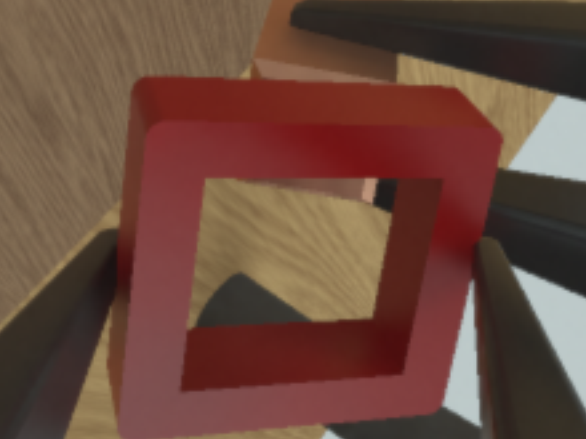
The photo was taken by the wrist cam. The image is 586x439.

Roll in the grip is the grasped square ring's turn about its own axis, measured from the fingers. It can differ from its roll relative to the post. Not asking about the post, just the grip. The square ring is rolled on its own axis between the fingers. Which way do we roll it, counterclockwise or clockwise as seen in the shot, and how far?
Counterclockwise, 9.1°
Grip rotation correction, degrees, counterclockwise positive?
+9.1°
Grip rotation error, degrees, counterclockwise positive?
-9.1°
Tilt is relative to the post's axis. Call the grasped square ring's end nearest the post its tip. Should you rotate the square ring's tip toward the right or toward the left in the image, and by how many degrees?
Toward the right, 19.6°
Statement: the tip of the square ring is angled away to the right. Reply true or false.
false
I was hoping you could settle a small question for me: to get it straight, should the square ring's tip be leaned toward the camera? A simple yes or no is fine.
Yes
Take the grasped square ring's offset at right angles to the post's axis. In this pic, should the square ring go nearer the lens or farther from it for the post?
Nearer
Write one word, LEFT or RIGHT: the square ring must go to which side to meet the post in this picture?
RIGHT
